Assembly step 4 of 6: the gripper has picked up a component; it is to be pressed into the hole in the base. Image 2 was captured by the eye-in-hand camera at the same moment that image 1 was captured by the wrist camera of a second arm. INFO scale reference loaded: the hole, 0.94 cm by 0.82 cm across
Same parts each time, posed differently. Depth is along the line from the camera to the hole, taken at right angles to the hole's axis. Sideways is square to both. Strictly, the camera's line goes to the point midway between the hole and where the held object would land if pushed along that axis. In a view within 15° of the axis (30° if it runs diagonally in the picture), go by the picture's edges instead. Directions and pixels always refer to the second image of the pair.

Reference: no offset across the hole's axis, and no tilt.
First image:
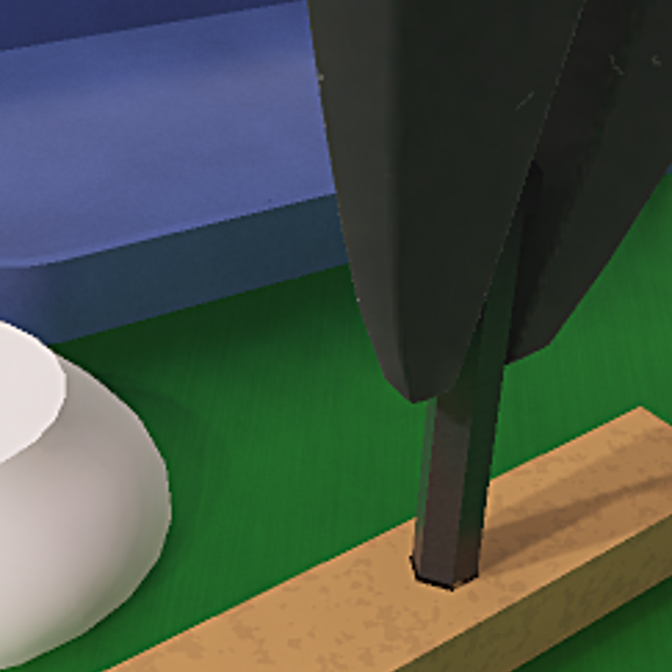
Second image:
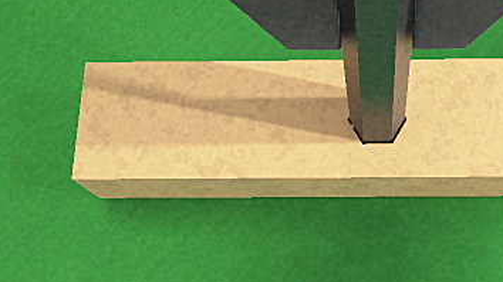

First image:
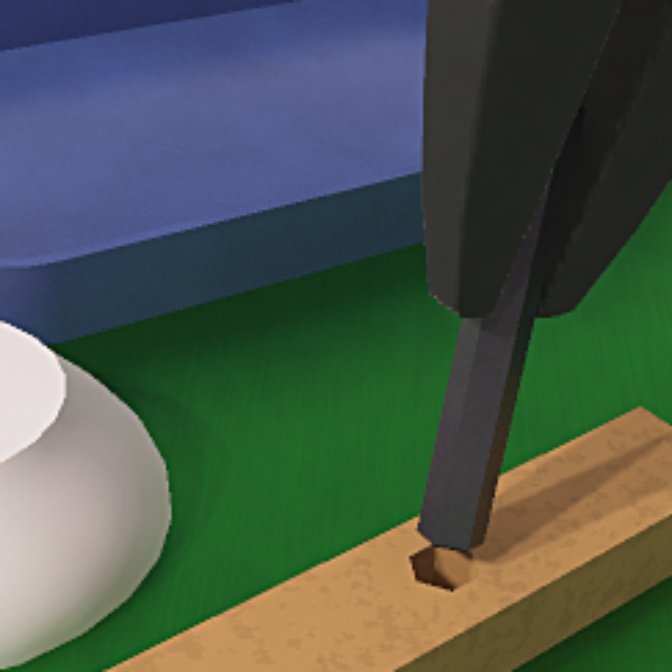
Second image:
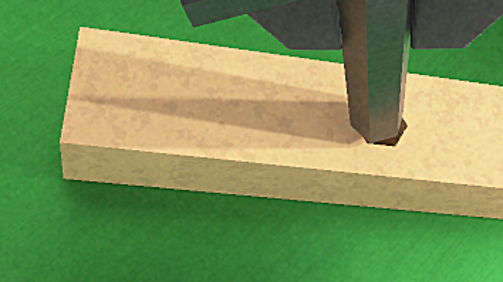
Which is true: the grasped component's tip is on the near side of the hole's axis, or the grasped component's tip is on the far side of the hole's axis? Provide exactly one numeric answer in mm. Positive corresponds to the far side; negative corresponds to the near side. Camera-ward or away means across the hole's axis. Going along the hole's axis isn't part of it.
-2
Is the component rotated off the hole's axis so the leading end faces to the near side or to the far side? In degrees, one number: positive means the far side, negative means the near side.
18
